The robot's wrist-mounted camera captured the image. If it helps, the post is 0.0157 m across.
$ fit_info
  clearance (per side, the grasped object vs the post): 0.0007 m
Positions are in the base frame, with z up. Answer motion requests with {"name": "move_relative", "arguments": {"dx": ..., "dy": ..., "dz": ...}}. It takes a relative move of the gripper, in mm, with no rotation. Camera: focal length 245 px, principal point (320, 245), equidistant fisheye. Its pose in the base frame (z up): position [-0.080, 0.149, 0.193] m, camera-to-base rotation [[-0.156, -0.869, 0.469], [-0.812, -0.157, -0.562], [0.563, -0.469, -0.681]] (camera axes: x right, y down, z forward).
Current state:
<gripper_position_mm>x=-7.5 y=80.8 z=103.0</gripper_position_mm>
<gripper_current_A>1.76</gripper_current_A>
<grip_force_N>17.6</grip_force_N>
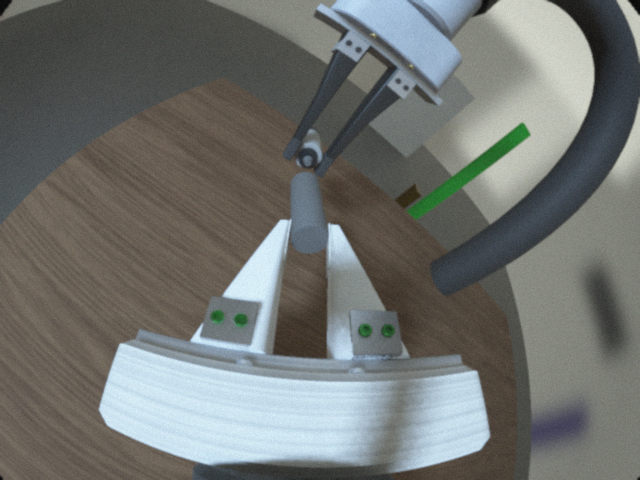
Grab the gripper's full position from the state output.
x=-7.5 y=80.8 z=103.0
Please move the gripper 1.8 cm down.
{"name": "move_relative", "arguments": {"dx": 0.0, "dy": 0.0, "dz": -18.0}}
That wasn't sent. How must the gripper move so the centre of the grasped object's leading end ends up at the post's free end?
{"name": "move_relative", "arguments": {"dx": 22.5, "dy": -4.9, "dz": 1.3}}
